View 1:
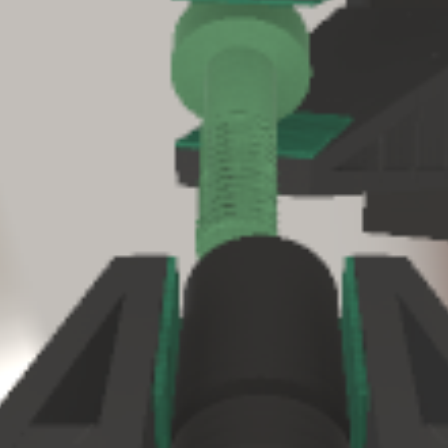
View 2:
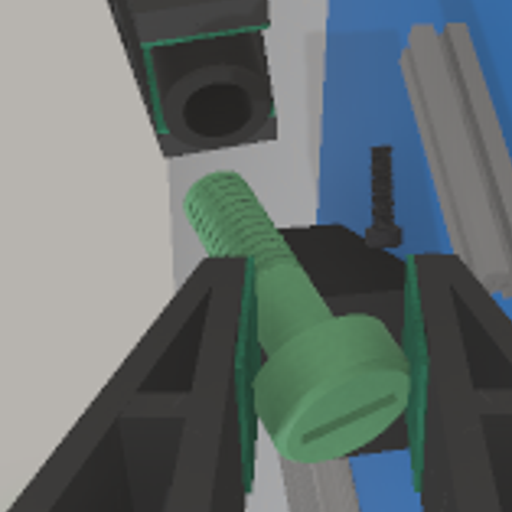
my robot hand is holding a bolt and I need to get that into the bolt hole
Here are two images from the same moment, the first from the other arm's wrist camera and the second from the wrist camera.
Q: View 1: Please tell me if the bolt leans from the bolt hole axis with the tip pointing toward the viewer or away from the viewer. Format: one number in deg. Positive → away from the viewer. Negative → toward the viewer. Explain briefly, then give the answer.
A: Tip at (236, 252)
30 mm back along its center line: (241, 54)
If it were straight, that would be at (240, 112)
The difference has a component of 61.1 px toward the viewer
At about 8.21 px/mm, that's 61.1 / 8.21 = 7.4 mm
Its rear end leans asin(7.4 / 30) = 14° that way, so its tip points away from the viewer
Final answer: +14

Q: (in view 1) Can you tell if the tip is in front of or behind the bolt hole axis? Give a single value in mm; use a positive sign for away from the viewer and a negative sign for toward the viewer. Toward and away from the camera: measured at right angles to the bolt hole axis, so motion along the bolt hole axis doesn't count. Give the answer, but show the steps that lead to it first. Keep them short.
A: View 1: tip at (236, 252), bolt hole at (260, 298)
View 2: tip at (214, 195), bolt hole at (218, 110)
Let g be the gap along the axis, d the offset away from view 1's camera, and s the offset to the right in view 1
s ≈ -2.2 mm
In view 1 it looks 4.3 mm out along the axis: 0.56 g - 0.83 d - 0.02 s = 4.3
In view 2 it looks -2.7 mm across the axis (right is positive): -1.0 d + 0.06 s = -2.7
Solving: g = 11.4 mm, d = 2.6 mm
Final answer: +2.6
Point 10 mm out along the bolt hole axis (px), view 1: (260, 237)
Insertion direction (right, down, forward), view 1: [0.00, 0.56, -0.83]
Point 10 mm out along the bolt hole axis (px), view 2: (232, 169)
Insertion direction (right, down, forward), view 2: [-0.22, -0.76, 0.61]
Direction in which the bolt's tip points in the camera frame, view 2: [-0.46, -0.69, 0.56]
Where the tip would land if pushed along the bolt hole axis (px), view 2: (199, 128)
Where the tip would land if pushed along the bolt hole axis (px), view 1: (234, 322)

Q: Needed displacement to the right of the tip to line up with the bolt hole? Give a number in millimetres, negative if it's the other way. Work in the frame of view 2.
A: +2.7

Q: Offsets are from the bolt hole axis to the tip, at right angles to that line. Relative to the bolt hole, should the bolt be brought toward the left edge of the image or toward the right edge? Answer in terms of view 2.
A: It should be brought toward the right edge.
